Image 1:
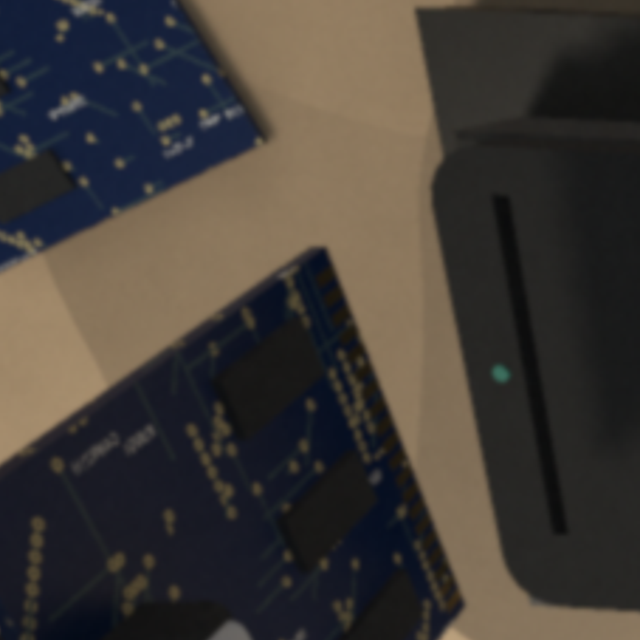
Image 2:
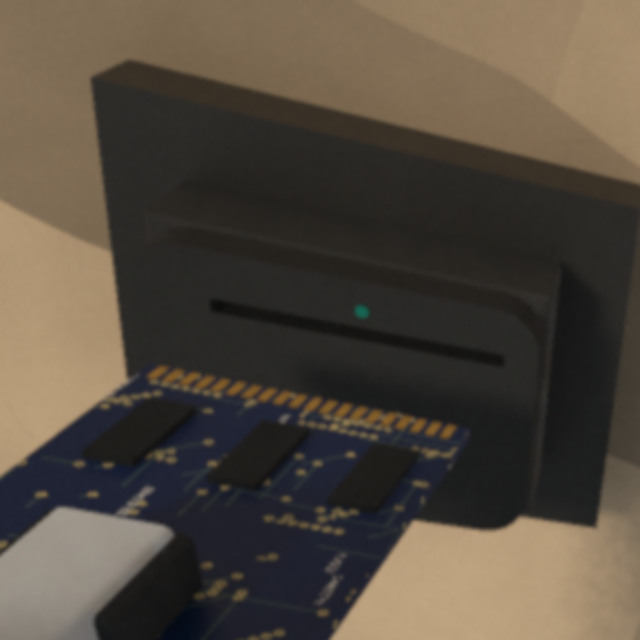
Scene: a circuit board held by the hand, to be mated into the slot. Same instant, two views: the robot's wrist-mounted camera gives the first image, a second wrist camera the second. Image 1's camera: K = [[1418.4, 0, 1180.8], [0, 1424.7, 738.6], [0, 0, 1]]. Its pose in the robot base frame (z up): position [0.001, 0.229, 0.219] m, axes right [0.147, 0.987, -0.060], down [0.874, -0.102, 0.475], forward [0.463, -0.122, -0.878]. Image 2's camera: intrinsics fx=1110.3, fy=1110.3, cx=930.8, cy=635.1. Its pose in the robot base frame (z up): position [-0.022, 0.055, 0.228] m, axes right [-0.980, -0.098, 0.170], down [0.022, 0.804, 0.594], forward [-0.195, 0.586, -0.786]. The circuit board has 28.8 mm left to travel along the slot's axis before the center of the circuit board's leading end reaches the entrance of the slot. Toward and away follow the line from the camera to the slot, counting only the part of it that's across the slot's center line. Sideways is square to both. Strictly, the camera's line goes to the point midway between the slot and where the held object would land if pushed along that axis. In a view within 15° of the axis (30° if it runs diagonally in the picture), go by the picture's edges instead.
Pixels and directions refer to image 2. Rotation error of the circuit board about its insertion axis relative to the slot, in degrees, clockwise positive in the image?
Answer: -3.2

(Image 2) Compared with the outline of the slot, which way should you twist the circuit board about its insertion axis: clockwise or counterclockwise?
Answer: Twist it clockwise.

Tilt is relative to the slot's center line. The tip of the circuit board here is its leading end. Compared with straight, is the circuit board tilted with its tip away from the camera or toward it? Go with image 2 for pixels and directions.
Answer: It's tilted with its tip toward the camera.

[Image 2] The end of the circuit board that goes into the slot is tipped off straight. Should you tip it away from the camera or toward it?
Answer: away

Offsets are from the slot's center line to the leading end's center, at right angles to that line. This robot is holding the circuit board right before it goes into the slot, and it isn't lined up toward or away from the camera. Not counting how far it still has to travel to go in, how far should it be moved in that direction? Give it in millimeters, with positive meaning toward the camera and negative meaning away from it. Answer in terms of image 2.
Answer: -1.5 mm

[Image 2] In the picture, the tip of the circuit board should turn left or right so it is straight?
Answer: left
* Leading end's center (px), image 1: (395, 440)
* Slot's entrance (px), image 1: (532, 374)
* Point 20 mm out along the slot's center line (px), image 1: (451, 418)
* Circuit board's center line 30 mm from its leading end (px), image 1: (253, 585)
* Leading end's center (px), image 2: (314, 401)
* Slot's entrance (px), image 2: (362, 334)
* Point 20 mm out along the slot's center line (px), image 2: (330, 386)
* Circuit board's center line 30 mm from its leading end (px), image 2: (202, 514)
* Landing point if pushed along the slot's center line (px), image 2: (362, 324)
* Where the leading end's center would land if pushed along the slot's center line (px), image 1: (519, 373)

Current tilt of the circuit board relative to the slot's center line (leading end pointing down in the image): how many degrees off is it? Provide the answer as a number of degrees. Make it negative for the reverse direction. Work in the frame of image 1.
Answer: -9.9

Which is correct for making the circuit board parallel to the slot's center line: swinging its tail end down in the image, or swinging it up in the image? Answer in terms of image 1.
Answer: Up
